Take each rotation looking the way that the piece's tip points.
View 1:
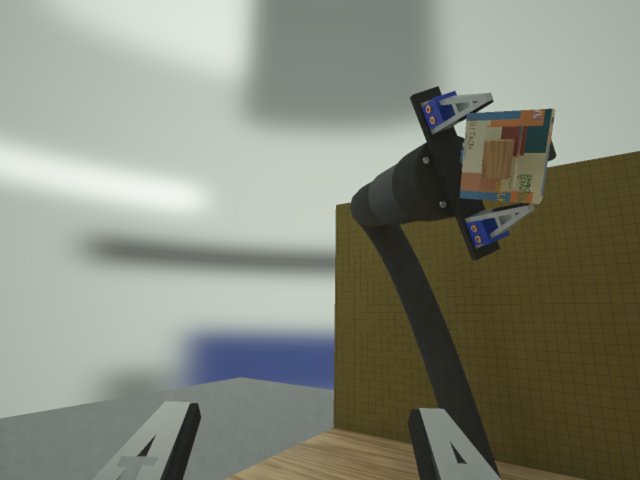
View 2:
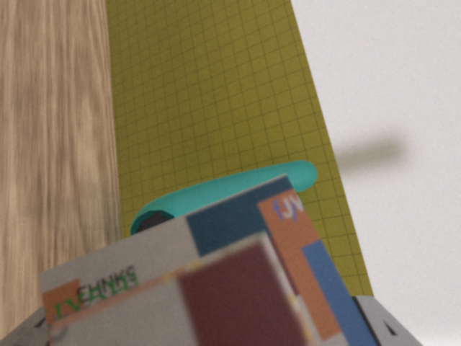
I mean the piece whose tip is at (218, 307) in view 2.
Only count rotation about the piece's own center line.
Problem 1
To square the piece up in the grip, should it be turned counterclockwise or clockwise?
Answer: Clockwise
